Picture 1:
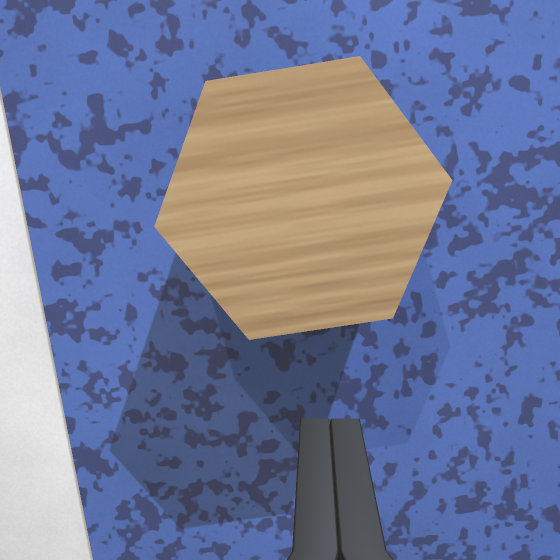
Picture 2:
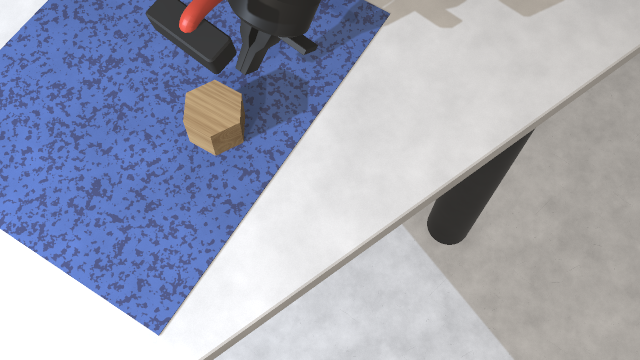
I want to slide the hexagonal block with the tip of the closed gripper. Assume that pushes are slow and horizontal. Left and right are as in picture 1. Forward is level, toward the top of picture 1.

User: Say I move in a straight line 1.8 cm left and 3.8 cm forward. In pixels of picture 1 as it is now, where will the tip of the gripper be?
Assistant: [243, 268]

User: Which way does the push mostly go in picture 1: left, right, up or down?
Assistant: up

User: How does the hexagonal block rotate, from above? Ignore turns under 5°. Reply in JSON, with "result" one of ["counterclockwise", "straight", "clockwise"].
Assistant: {"result": "clockwise"}
